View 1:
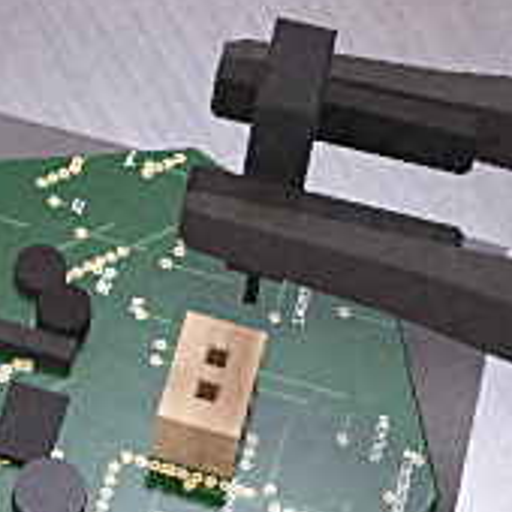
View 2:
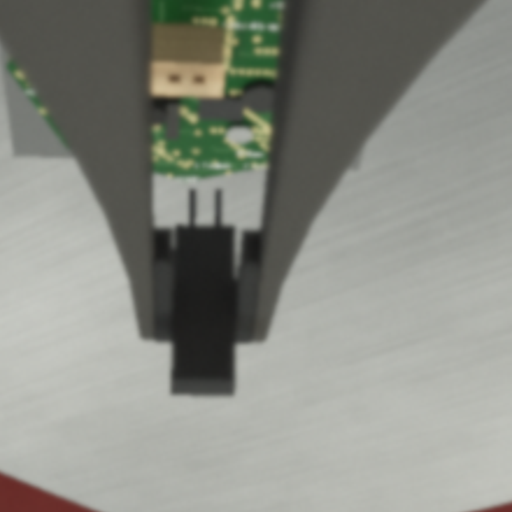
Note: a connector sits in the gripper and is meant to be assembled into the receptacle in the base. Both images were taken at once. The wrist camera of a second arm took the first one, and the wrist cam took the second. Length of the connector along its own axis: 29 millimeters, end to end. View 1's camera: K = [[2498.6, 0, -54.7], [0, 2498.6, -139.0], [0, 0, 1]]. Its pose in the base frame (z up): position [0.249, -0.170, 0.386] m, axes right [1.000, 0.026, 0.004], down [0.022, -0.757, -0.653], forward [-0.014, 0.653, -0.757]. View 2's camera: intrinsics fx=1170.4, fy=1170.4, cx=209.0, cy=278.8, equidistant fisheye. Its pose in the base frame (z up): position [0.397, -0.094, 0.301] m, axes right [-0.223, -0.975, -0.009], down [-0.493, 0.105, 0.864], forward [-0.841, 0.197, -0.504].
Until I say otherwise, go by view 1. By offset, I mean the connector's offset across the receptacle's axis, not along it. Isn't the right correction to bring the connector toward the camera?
No

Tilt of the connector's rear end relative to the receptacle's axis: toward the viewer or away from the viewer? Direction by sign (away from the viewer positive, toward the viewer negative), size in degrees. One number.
0

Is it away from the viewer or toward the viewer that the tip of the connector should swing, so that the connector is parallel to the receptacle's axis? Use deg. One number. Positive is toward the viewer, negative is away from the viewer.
0

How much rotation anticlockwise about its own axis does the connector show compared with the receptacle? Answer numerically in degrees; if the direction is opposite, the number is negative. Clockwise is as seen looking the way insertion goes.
2
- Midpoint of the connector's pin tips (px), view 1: x=254, y=280
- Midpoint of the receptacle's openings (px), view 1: x=212, y=373
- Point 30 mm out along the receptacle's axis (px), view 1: x=245, y=183
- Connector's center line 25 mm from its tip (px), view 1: x=290, y=99
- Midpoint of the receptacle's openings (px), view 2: x=186, y=80
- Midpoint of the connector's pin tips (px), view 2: x=205, y=190
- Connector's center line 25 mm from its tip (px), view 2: x=203, y=357
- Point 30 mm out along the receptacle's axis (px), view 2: x=182, y=254
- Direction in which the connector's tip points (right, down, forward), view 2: [0.01, -0.86, 0.51]
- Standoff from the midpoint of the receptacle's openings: 21.2 mm
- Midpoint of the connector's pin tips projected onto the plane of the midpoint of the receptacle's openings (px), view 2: x=207, y=70
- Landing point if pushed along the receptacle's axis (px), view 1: x=230, y=408

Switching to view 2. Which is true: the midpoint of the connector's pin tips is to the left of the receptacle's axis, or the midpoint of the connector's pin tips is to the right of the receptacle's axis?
Right

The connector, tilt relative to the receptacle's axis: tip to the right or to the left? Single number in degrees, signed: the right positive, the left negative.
0
